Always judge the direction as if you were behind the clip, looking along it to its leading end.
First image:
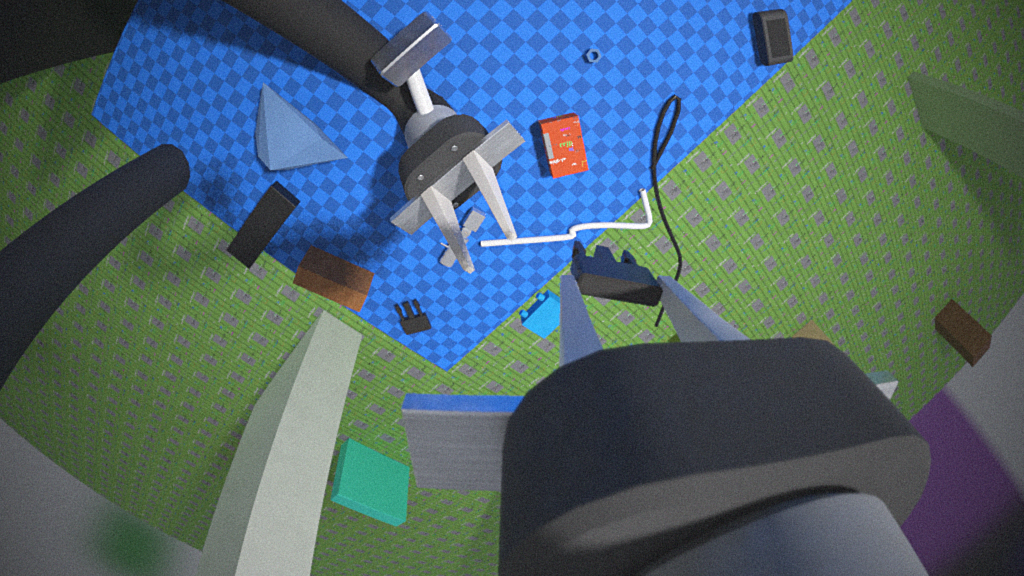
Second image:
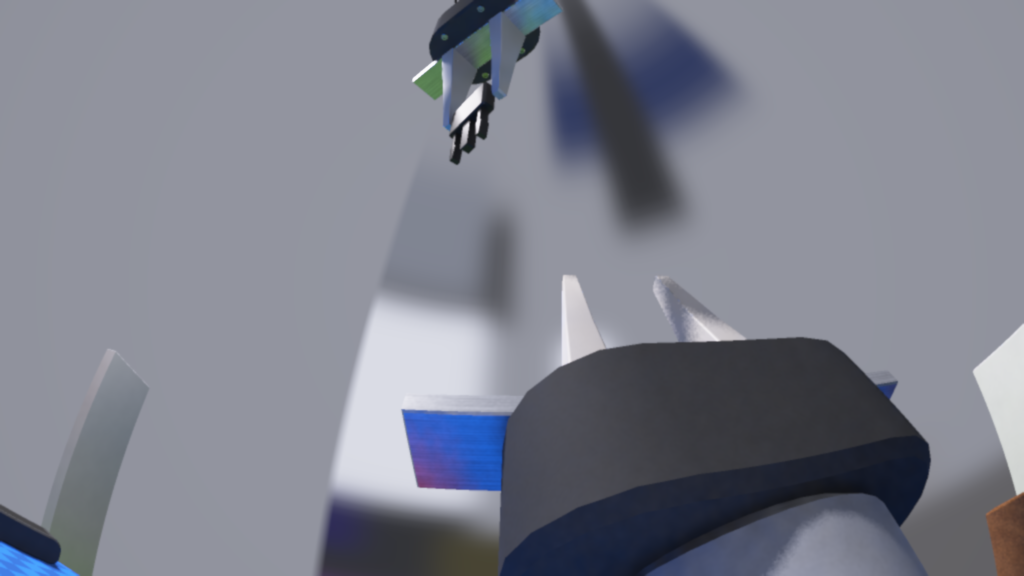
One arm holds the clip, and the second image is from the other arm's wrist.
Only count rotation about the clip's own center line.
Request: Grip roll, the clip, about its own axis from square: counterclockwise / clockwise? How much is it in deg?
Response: Clockwise, 10 deg

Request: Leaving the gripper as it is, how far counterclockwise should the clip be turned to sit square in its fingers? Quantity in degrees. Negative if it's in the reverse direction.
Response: 10
